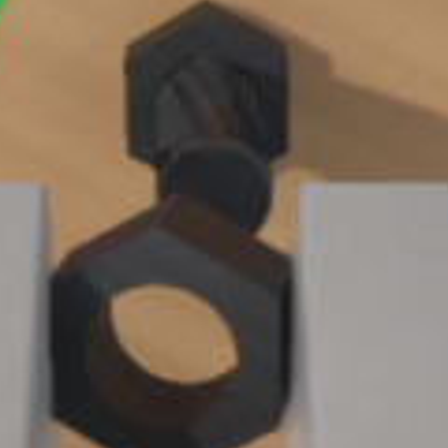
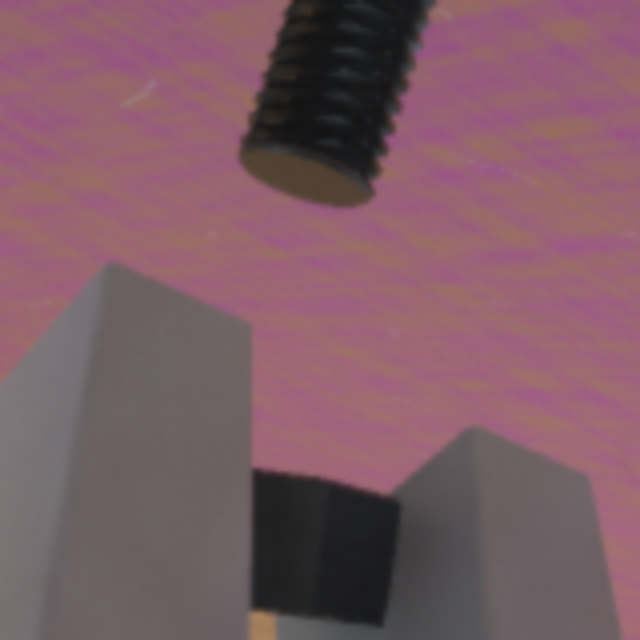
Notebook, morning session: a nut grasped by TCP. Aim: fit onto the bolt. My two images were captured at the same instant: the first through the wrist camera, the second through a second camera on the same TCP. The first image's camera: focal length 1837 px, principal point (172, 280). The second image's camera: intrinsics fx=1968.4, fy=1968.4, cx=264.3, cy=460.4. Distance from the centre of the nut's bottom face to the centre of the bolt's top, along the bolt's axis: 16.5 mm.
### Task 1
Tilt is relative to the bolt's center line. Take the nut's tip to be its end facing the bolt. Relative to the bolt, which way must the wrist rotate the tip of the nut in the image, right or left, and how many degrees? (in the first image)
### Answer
Left, 11 degrees
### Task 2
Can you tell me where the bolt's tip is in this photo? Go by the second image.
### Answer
(303, 180)
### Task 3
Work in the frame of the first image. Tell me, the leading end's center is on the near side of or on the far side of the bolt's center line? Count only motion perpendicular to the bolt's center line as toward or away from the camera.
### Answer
Far side
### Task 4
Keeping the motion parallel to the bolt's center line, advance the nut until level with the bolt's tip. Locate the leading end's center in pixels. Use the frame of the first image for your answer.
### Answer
(181, 228)
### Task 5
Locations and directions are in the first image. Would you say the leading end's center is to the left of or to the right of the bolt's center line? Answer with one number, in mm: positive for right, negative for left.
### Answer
-2.2
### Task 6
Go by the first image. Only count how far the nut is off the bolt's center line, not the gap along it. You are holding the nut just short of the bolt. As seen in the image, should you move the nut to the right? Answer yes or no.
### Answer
Yes
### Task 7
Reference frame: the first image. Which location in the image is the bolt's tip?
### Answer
(214, 197)
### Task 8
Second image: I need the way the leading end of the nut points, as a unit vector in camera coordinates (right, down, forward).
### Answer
[0.14, -0.99, 0.09]
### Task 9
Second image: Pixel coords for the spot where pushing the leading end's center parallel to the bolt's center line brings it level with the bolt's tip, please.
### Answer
(355, 190)
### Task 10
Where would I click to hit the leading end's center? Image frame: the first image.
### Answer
(183, 314)
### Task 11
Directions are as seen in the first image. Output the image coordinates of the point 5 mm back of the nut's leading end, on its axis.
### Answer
(166, 346)
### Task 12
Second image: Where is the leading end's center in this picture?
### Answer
(262, 479)
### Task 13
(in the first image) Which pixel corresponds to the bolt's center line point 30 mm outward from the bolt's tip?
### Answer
(227, 367)
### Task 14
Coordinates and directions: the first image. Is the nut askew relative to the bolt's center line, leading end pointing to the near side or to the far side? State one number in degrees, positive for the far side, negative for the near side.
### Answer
0
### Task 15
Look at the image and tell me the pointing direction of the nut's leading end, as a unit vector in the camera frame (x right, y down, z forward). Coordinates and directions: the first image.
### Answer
[0.19, -0.33, 0.93]
